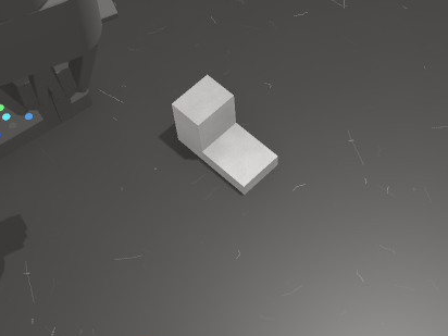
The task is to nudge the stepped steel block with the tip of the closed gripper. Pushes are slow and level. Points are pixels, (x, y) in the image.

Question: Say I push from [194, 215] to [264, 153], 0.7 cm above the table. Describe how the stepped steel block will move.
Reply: It slides, and turns counterclockwise by about 45° (seen from above).
